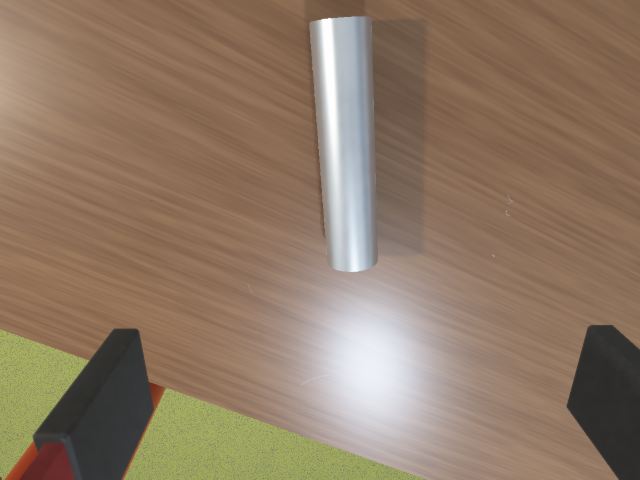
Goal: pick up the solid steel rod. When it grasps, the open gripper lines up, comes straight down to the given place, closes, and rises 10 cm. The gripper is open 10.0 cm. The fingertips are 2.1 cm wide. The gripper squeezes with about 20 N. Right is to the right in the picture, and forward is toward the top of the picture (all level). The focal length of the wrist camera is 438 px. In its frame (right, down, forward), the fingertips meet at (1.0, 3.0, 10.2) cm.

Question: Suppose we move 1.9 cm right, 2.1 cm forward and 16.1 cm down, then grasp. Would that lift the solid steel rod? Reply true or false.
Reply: true

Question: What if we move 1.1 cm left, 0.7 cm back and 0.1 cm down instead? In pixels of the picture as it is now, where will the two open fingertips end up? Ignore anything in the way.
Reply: (109, 390) and (522, 386)

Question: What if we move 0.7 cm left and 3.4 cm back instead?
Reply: (138, 474) and (519, 471)

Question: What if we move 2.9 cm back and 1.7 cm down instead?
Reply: (182, 413) and (522, 410)

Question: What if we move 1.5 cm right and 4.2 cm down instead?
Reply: (242, 285) and (552, 283)
